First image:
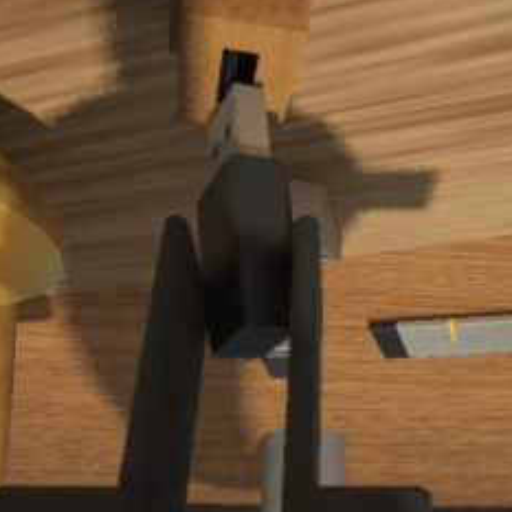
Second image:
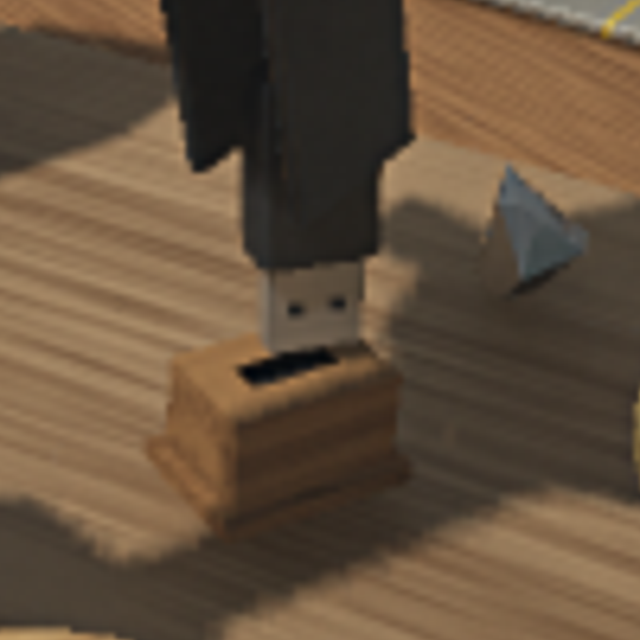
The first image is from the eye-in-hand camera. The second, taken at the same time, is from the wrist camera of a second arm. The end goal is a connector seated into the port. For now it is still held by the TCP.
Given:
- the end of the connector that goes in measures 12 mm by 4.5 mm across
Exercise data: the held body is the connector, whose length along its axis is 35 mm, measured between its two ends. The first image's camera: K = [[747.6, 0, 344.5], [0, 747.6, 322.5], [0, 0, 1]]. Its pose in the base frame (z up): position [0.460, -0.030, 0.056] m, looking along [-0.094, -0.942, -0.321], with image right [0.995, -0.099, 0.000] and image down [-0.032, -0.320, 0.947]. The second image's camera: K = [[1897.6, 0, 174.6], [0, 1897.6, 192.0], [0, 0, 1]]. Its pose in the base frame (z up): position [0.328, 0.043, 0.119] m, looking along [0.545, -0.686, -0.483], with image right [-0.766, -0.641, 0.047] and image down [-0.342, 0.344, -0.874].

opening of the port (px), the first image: (236, 79)
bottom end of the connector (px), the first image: (234, 109)
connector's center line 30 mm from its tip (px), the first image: (250, 304)
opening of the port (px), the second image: (286, 365)
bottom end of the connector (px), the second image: (310, 340)
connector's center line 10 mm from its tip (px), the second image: (311, 267)
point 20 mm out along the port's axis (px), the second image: (299, 223)
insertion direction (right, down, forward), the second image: [-0.05, 0.87, 0.48]
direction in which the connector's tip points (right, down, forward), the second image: [0.03, 0.92, 0.40]
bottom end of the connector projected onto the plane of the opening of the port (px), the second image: (309, 358)
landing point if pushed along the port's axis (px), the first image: (234, 94)
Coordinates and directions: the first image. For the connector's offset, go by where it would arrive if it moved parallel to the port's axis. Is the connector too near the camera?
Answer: No
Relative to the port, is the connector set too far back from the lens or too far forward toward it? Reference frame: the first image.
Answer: Too far back from the lens, 3.4 mm.
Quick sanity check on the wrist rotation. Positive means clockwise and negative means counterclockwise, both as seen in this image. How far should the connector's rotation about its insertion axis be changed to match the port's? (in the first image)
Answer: -15°
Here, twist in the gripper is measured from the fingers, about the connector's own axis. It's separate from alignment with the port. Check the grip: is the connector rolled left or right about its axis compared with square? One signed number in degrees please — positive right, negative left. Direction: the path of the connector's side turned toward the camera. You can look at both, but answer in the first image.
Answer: +28
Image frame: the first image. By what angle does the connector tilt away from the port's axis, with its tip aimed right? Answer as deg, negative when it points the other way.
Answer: -7
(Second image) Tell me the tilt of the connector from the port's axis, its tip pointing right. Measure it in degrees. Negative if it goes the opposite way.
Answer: +5
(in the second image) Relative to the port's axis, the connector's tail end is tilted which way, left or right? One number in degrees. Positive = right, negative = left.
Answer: -5
